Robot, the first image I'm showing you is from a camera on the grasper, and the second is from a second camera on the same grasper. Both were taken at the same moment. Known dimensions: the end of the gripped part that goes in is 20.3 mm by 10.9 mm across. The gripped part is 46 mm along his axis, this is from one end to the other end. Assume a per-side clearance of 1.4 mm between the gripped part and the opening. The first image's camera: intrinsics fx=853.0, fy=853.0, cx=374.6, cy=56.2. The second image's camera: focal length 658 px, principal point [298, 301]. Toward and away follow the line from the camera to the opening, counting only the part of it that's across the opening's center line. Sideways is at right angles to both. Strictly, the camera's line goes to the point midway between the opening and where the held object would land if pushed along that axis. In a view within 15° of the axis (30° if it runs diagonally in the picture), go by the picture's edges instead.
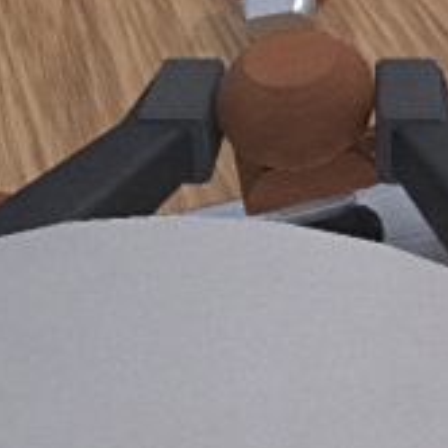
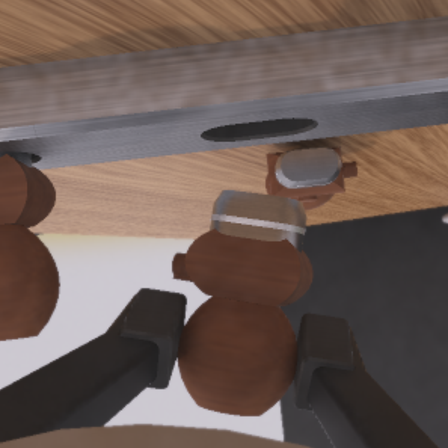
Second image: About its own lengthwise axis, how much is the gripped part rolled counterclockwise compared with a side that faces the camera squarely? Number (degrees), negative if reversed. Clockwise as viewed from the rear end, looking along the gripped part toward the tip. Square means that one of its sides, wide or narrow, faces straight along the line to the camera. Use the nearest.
15
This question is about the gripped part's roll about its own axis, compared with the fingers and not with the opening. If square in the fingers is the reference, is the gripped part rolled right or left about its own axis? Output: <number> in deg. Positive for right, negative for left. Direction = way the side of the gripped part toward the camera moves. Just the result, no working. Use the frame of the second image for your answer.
-15
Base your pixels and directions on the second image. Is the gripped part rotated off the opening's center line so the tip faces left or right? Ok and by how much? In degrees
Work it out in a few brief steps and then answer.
Tip at [262, 196]
30 mm back along its center line: [240, 336]
If it were straight, that would be at [277, 337]
The difference has a component of 36.9 px left
At about 4.7 px/mm, that's 36.9 / 4.7 = 7.9 mm
Its rear end leans asin(7.9 / 30) = 15° that way, so its tip points right
Final answer: right, 15 degrees
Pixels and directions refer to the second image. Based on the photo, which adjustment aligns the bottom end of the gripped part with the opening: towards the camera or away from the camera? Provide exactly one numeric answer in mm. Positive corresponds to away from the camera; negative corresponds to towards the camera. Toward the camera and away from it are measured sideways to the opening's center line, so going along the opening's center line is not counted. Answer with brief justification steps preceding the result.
The second image: tip at [262, 196], opening at [259, 130]
The first image: tip at [309, 200], opening at [326, 242]
Let g be the gap along the axis, d the offset away from the second image's camera, and s the offset to the right in the second image
s ≈ -0.9 mm
In the second image it looks 13.6 mm out along the axis: 0.97 g + 0.23 d = 13.6
In the first image it looks 8.3 mm out along the axis: 0.5 g + 0.72 d + 0.48 s = 8.3
Solving: g = 13.3 mm, d = 2.9 mm
Final answer: -2.9
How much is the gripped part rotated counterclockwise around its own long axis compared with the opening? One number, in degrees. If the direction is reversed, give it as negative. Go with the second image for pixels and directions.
10
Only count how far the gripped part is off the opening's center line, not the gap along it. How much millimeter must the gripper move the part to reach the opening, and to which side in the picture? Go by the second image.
0.9 mm to the right
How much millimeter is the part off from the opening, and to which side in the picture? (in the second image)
0.9 mm to the left
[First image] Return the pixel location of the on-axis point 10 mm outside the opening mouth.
[310, 221]
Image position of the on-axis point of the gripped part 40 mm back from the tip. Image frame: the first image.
[294, 78]
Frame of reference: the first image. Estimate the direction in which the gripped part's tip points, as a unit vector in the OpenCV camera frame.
[0.00, 0.61, 0.80]
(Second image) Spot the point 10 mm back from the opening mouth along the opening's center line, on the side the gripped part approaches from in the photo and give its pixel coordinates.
[264, 178]
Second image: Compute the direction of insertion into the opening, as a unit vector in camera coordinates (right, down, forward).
[-0.11, -0.99, -0.03]
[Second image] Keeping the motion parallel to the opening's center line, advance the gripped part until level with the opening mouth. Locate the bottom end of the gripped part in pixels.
[255, 134]
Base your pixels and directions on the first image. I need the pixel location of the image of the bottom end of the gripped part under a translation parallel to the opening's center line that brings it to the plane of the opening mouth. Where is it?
[330, 228]
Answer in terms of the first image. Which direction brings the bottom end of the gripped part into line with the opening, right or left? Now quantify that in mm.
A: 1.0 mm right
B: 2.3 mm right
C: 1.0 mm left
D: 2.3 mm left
D
